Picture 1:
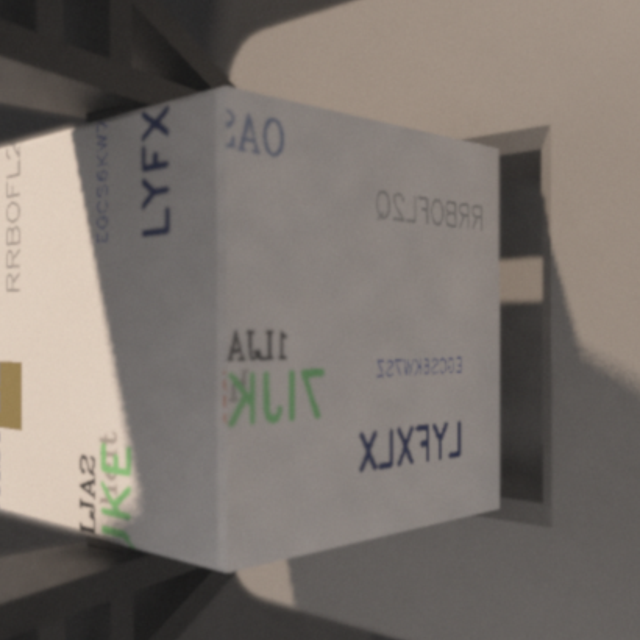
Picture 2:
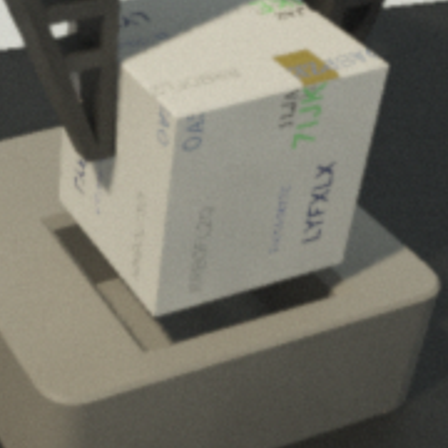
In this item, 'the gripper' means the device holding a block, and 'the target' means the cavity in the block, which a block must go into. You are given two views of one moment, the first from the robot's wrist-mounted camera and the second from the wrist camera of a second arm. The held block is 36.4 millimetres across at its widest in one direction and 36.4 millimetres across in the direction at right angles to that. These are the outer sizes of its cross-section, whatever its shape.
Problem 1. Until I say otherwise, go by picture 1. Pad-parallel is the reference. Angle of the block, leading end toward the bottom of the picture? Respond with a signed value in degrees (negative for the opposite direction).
0
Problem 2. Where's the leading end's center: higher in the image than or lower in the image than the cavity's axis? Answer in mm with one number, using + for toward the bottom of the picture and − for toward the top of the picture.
0.2
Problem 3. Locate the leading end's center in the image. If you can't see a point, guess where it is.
(357, 328)
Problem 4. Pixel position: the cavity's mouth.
(384, 326)
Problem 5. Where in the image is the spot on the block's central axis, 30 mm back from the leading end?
(161, 329)
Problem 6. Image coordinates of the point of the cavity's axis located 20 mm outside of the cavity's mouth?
(269, 326)
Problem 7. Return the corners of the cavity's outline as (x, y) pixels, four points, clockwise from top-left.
(267, 187), (532, 146), (533, 505), (268, 467)
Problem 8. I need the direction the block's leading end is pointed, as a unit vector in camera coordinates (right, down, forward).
[0.75, 0.00, 0.66]
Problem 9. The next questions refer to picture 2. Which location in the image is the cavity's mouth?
(190, 252)
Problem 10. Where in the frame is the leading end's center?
(194, 231)
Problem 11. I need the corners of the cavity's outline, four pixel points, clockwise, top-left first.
(53, 221), (225, 176), (339, 286), (148, 343)
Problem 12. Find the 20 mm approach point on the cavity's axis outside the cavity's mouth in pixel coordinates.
(201, 162)
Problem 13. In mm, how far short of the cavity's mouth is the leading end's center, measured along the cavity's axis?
4.9 mm
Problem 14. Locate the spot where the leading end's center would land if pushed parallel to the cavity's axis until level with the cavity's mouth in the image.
(191, 253)
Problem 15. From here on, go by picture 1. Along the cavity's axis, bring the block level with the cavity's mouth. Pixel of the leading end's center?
(383, 328)
